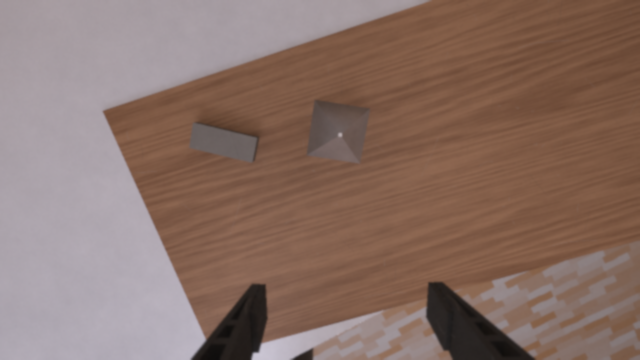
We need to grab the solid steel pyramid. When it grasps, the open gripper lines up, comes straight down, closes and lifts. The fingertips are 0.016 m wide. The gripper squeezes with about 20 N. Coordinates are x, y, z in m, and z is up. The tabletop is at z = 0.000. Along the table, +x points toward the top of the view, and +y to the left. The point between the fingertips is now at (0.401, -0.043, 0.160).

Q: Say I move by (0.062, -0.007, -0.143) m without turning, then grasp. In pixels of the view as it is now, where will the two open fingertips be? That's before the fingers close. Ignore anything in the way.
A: (302, 127) and (381, 126)

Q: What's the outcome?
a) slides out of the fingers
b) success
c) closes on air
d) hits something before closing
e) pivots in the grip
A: a
